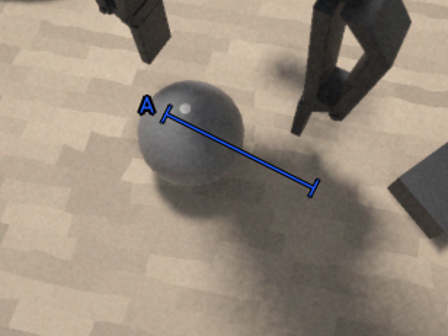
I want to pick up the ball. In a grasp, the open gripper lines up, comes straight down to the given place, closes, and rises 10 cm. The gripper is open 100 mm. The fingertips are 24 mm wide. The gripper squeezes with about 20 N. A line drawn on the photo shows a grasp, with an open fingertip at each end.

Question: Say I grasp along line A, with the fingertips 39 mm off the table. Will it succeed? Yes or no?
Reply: No
